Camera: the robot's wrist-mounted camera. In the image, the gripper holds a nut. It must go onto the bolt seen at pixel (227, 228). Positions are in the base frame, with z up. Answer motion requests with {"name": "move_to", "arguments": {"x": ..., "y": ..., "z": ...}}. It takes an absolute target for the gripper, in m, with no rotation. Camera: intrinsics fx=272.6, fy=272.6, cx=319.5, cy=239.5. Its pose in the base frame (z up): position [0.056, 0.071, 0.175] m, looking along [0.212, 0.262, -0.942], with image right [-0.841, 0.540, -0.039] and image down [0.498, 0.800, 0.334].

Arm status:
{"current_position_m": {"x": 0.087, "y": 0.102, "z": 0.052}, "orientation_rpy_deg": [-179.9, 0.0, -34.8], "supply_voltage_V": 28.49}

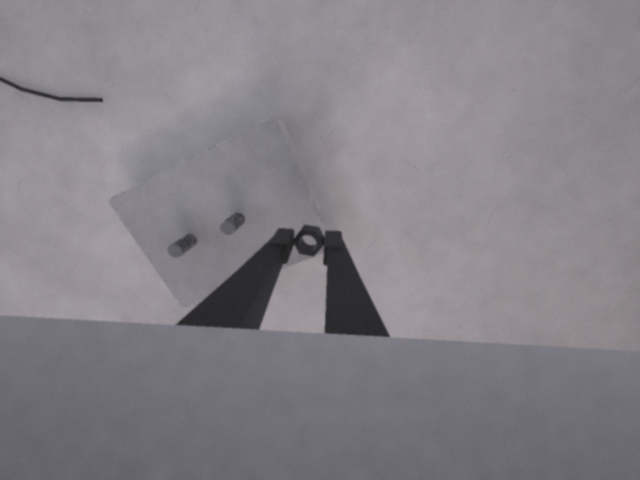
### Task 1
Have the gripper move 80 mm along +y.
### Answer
{"name": "move_to", "arguments": {"x": 0.087, "y": 0.182, "z": 0.052}}

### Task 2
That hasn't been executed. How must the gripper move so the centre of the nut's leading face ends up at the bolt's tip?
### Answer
{"name": "move_to", "arguments": {"x": 0.123, "y": 0.077, "z": 0.044}}

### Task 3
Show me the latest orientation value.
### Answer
[-179.9, 0.0, -34.8]
